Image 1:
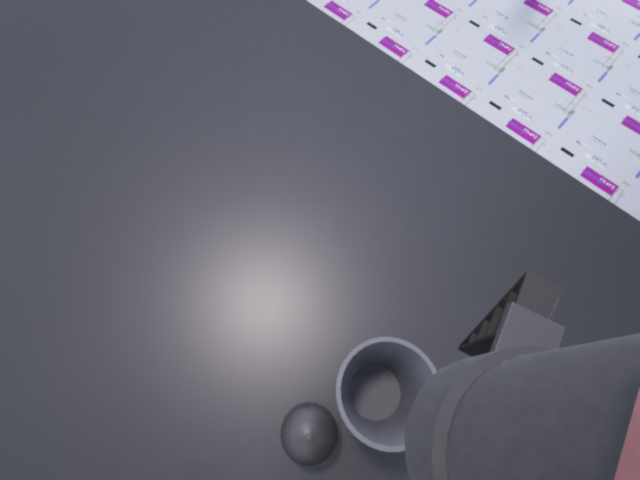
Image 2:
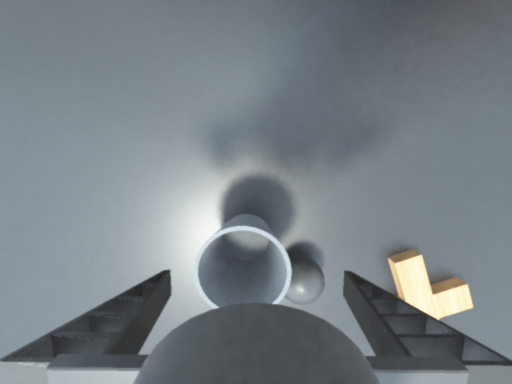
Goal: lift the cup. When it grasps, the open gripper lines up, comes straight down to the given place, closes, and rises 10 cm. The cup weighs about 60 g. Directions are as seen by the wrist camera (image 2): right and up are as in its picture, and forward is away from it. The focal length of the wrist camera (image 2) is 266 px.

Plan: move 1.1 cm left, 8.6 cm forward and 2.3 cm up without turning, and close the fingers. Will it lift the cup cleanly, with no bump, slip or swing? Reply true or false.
false
